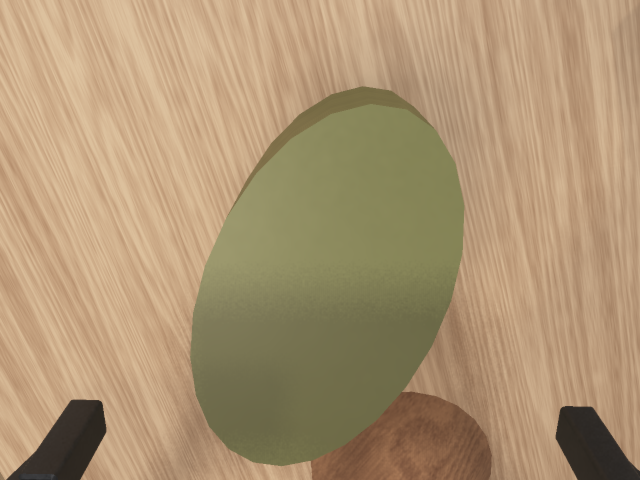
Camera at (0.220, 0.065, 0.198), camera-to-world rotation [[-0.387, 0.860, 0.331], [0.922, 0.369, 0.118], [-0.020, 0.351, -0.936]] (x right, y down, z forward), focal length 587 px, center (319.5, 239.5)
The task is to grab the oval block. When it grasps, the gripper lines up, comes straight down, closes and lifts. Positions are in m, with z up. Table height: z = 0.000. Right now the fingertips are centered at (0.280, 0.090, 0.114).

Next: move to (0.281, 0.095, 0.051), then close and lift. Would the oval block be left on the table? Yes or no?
Yes

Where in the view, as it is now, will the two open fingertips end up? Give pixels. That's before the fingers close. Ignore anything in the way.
(204, 278) and (488, 280)
